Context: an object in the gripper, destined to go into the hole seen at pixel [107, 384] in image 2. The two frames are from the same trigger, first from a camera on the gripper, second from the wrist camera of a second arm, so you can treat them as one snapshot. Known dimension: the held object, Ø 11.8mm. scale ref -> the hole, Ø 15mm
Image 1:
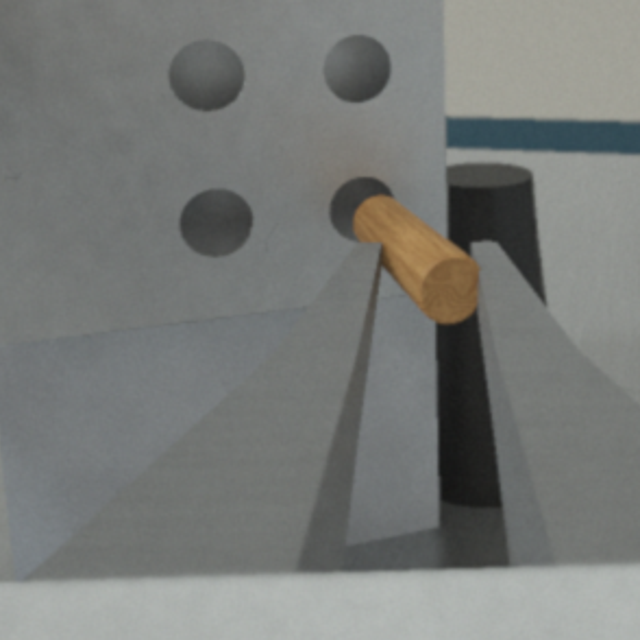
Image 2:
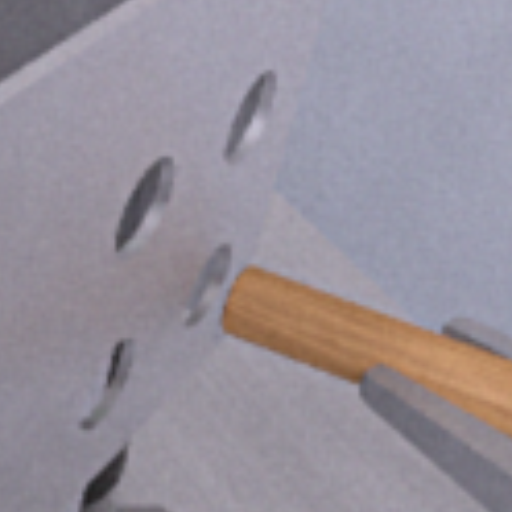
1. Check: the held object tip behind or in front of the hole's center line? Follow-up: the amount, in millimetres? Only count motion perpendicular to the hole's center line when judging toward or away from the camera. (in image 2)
27 mm behind
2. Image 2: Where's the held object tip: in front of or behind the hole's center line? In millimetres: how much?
27 mm behind
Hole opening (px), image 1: [216, 223]
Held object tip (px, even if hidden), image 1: [379, 221]
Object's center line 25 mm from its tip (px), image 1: [410, 250]
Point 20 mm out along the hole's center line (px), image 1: [216, 253]
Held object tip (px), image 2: [235, 297]
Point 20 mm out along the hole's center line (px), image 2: [230, 449]
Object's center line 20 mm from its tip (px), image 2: [355, 343]
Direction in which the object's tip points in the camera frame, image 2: [-0.83, -0.35, 0.43]
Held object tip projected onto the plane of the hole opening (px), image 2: [213, 287]
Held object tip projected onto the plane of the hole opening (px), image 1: [375, 216]
